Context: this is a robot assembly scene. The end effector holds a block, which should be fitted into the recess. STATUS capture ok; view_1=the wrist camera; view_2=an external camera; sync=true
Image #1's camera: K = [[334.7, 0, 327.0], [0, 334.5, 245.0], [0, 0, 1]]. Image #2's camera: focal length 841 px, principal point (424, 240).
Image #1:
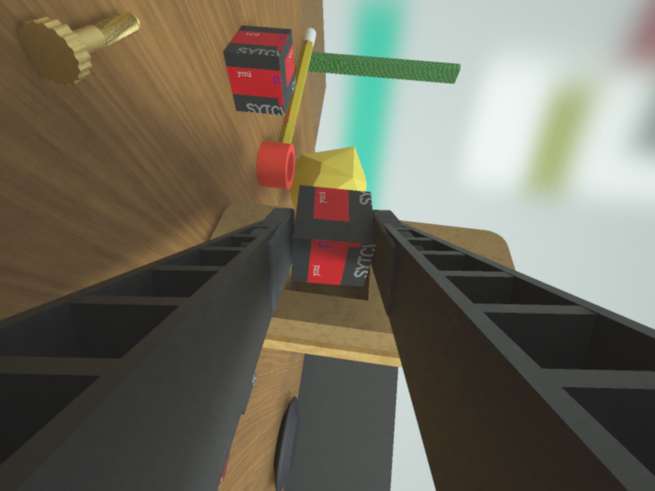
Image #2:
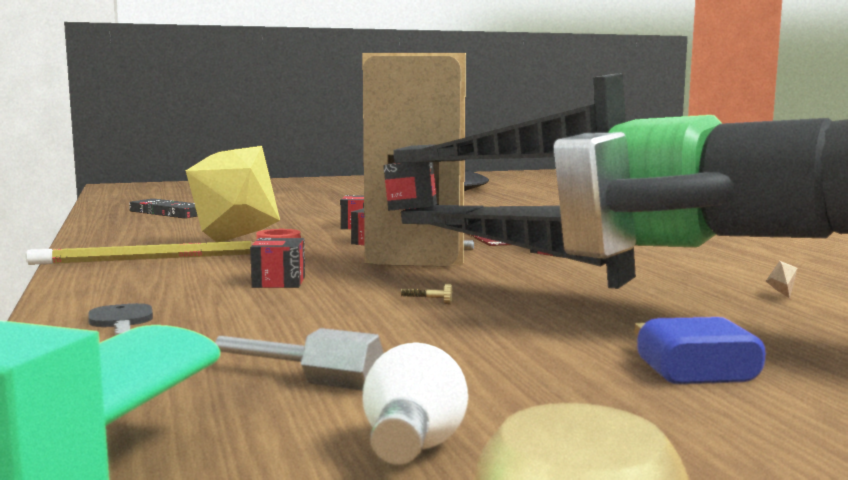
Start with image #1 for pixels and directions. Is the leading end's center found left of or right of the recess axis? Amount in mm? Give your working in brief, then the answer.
Leading end at (328, 256), recess at (331, 262)
Gap along the axis ≈ 3.7 mm
Pushed straight in, it lands at (327, 262)
Its miss has a component of 3.6 px left
Scale that way ≈ 2.65 px/mm
Offset = 3.6 / 2.65 = 1.4 mm
=> left, 1.4 mm
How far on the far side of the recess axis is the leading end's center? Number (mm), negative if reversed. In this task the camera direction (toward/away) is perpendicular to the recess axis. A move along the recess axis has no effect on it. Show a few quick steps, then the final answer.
Leading end at (328, 256), recess at (331, 262)
Gap along the axis ≈ 3.7 mm
Pushed straight in, it lands at (327, 262)
Its miss has a component of 0.0 px toward the camera
Scale that way ≈ 2.04 px/mm
Offset = 0.0 / 2.04 = 0.0 mm
=> 0.0
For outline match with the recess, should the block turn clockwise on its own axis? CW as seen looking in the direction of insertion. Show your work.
Across its leading end, its midline runs from (294, 253) to (361, 259)
Matched to the recess, that would run from (294, 250) to (361, 262)
So it's rolled about 7° counterclockwise
=> yes
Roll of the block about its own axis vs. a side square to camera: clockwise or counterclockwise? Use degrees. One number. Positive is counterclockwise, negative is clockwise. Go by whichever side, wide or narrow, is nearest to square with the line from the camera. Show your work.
Across its leading end, its midline runs from (294, 253) to (361, 259)
Square to the camera, that would run from (294, 250) to (361, 261)
So it's rolled about 6° counterclockwise
=> +6
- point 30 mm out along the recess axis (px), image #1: (335, 201)
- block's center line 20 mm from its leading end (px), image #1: (334, 217)
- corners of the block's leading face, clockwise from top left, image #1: (297, 229), (359, 234), (362, 286), (291, 281)
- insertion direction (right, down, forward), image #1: [-0.03, 0.68, 0.74]
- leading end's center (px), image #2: (412, 183)
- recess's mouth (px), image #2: (413, 180)
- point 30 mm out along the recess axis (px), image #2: (407, 187)
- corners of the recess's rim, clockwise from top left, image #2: (387, 154), (439, 155), (438, 206), (387, 206)
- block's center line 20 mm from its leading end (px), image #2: (408, 185)
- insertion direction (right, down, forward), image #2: [0.09, -0.18, 0.98]
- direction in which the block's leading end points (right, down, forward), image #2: [0.09, -0.11, 0.99]
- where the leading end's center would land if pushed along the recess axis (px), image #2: (413, 183)
